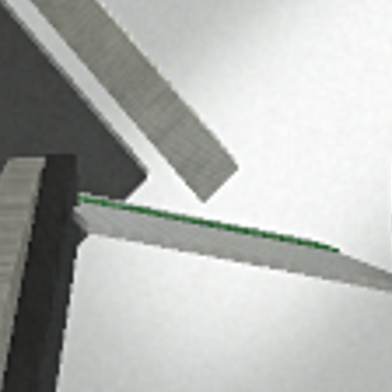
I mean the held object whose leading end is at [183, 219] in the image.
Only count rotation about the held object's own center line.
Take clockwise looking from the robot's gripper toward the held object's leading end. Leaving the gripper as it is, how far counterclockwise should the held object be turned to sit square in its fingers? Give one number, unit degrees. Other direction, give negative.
11

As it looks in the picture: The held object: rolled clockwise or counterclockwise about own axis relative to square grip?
Clockwise
